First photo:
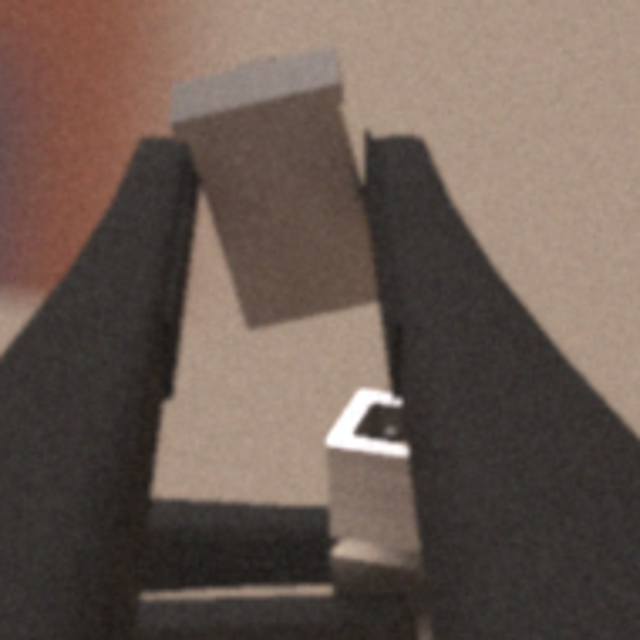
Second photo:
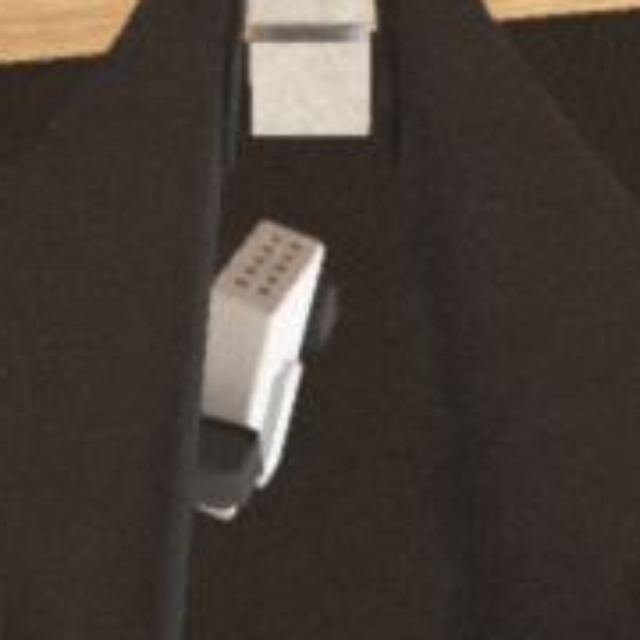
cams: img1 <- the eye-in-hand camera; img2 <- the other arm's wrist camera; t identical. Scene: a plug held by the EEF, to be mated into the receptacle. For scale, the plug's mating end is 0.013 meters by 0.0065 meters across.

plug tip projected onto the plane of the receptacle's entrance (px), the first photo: (322, 434)
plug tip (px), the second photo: (269, 264)
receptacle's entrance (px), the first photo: (428, 428)
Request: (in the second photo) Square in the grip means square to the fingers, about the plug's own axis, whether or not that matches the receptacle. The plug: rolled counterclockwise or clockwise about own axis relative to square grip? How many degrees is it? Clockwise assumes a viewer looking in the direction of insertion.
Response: counterclockwise, 1.5°
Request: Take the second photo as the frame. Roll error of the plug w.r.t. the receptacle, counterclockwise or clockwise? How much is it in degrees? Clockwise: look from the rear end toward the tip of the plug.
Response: counterclockwise, 21.1°
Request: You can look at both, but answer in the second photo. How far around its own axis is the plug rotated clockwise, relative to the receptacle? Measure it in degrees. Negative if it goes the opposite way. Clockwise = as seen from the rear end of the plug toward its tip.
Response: -21.1
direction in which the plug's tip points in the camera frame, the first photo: [0.24, 0.87, 0.43]
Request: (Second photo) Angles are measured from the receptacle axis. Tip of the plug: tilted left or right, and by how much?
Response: Right by 11.7°
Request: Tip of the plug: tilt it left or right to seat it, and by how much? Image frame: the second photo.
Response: Left by 11.7°
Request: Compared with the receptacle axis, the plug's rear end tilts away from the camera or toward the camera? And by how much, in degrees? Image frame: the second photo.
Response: toward, 8.1°
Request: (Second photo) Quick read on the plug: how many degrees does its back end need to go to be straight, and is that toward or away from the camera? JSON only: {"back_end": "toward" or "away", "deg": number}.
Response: {"back_end": "away", "deg": 8.1}
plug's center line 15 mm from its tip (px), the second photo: (238, 396)
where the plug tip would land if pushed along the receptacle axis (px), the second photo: (267, 142)
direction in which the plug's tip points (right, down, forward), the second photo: [0.20, -0.90, -0.38]
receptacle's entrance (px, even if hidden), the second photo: (310, 76)
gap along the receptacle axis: 14.1 mm
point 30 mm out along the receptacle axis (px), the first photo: (422, 126)
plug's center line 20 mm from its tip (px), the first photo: (260, 107)
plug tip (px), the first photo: (316, 296)
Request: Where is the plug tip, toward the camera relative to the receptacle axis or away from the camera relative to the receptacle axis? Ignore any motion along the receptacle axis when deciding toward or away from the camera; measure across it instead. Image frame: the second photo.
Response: toward
